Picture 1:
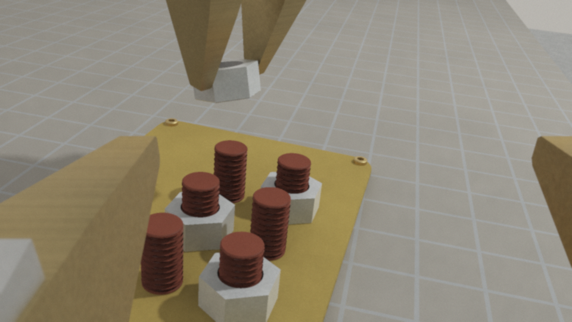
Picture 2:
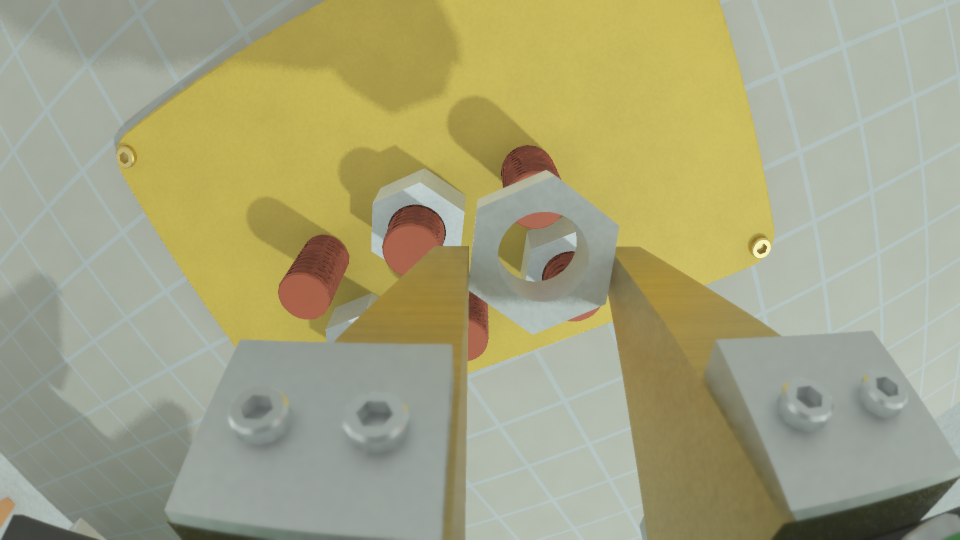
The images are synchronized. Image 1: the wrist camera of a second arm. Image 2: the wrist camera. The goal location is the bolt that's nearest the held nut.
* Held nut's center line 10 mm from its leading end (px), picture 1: [224, 65]
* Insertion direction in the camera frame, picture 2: [0.00, -0.46, 0.89]
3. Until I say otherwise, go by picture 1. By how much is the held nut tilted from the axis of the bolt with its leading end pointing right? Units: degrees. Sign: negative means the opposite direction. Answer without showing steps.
10
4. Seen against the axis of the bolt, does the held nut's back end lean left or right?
Left
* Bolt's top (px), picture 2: [536, 201]
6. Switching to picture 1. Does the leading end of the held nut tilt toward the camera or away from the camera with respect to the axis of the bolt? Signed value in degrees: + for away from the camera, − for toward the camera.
-9
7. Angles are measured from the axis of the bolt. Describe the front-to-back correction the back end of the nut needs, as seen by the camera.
Leaning toward the camera
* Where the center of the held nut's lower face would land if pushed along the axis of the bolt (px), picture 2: [526, 198]
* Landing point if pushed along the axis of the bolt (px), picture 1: [226, 147]
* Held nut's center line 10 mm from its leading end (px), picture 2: [543, 257]
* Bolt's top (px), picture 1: [231, 146]
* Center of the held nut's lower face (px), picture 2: [536, 242]
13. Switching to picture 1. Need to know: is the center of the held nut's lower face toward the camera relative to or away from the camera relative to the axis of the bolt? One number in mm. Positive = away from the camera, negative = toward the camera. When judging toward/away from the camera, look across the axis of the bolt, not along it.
-1
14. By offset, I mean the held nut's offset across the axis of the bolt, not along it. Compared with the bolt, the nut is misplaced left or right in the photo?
Left
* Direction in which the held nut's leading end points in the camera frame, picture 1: [0.09, 0.94, 0.33]
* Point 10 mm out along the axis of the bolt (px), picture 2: [542, 221]
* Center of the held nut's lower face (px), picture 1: [228, 95]
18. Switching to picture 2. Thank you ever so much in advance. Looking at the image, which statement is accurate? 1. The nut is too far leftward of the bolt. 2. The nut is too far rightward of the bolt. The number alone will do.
1
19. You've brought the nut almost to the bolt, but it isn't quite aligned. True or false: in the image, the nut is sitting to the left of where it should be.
True
